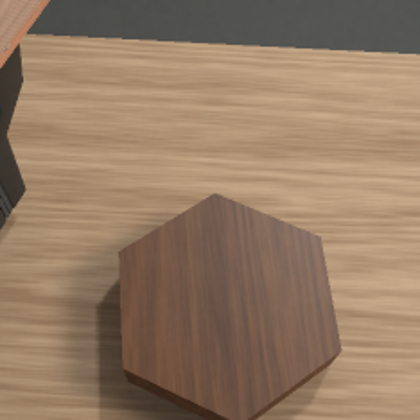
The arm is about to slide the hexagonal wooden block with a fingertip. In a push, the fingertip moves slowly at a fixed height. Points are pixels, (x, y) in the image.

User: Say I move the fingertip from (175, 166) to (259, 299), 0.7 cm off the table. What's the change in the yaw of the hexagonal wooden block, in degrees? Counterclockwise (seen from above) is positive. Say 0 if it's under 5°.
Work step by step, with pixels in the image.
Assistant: In the image, it goes mostly down.
The center of mass is at (225, 308).
The push's line passes right of the center of mass.
Pushing down, right of the center of mass, turns it clockwise.
Answer: -19
